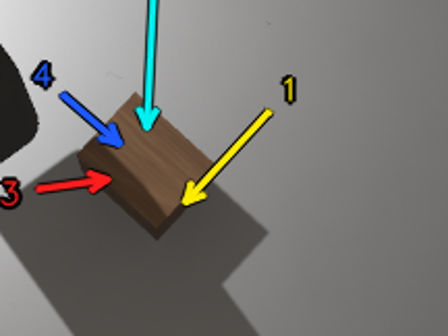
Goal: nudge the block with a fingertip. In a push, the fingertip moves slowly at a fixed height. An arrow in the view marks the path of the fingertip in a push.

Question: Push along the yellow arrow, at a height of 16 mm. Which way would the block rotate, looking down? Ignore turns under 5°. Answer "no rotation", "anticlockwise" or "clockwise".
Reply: clockwise
